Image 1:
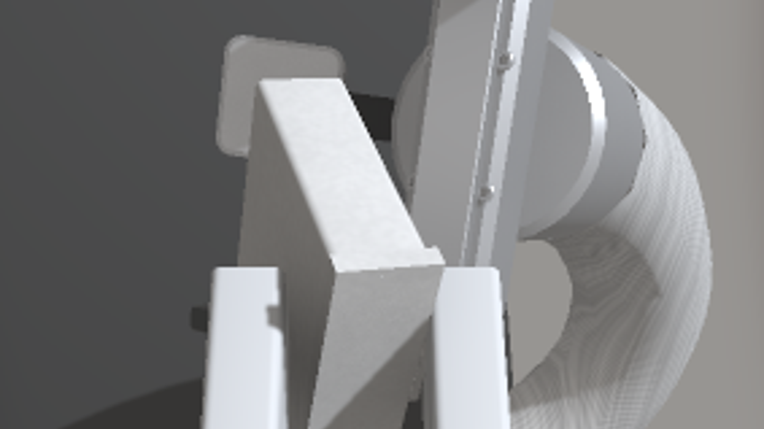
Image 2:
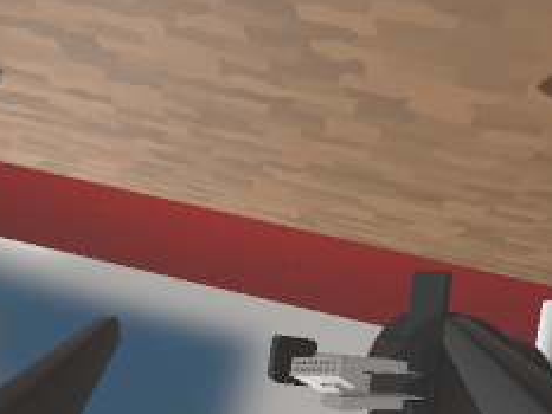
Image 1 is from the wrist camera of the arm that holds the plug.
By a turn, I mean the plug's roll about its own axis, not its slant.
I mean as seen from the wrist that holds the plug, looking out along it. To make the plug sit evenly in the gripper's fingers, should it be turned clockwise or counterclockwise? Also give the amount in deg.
9° counterclockwise
